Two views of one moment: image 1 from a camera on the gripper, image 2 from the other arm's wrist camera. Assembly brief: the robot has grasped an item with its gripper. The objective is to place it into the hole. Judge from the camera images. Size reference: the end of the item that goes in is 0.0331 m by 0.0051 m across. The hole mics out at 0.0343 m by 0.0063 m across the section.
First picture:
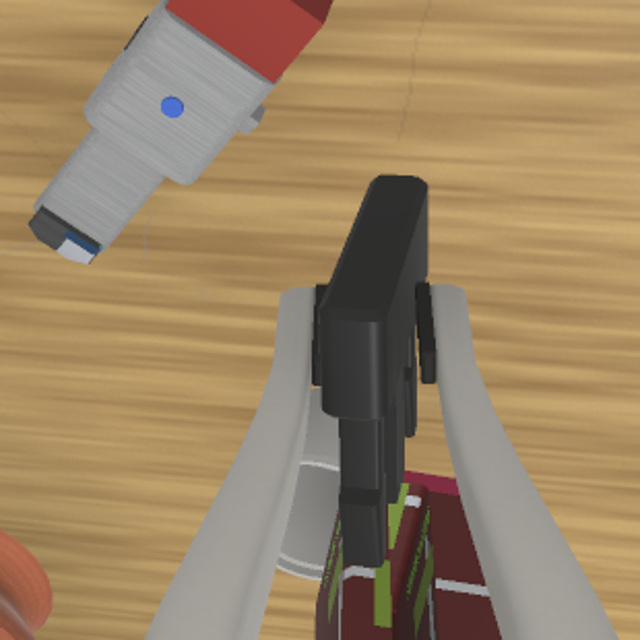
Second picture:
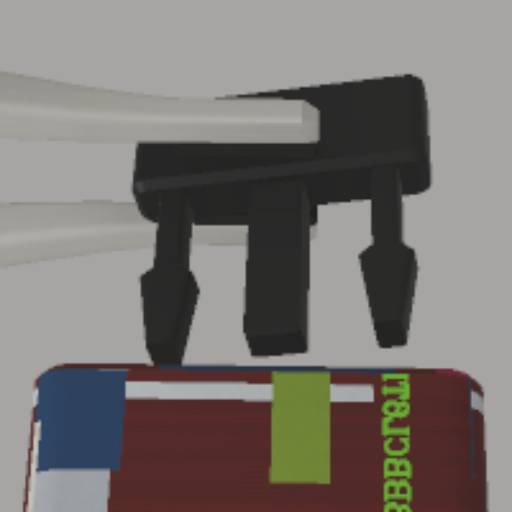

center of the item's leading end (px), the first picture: (382, 488)
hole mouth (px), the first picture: (411, 562)
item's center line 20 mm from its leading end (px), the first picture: (380, 360)
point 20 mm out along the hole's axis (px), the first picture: (443, 443)
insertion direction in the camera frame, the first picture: [-0.20, 0.93, 0.32]
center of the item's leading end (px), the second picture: (275, 345)
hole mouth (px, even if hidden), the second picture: (278, 420)
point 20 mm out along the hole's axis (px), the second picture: (281, 255)
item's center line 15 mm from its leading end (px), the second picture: (278, 244)
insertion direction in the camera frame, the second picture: [-0.03, 0.88, -0.48]
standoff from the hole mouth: 11.8 mm
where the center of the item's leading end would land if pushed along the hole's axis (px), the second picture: (273, 441)
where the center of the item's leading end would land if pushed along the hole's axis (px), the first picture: (365, 558)

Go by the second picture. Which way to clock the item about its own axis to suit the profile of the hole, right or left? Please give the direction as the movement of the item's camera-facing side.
right

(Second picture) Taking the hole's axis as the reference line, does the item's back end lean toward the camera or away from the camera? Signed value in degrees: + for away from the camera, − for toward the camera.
+12

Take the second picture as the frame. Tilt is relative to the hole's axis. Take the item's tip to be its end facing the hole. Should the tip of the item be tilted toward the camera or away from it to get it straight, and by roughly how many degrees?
Away from the camera, 12°

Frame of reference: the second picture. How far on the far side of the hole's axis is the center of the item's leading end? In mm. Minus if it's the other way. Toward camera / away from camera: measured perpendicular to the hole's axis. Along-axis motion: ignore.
+6.6

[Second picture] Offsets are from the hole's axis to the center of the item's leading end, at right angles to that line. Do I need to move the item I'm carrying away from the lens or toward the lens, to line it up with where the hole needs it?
I need to move it toward the lens.

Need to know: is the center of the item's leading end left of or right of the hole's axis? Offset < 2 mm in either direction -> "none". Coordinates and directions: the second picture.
none

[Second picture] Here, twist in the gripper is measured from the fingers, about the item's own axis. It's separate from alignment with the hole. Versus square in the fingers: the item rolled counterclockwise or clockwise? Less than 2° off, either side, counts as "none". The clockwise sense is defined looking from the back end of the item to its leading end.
clockwise

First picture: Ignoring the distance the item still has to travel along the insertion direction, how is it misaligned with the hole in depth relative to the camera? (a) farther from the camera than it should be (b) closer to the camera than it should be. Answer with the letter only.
b

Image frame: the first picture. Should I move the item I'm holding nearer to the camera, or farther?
I should move it farther.
